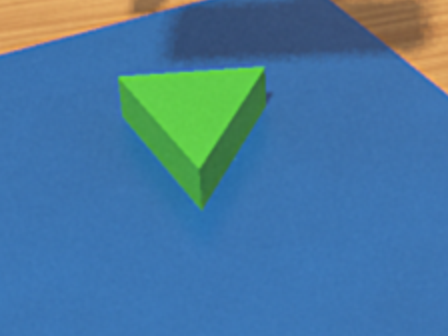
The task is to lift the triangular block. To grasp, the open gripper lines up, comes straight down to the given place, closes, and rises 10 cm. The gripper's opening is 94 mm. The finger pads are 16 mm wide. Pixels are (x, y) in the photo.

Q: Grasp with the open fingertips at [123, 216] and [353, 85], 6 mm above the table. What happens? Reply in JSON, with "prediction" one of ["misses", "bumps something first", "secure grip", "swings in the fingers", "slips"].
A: {"prediction": "secure grip"}
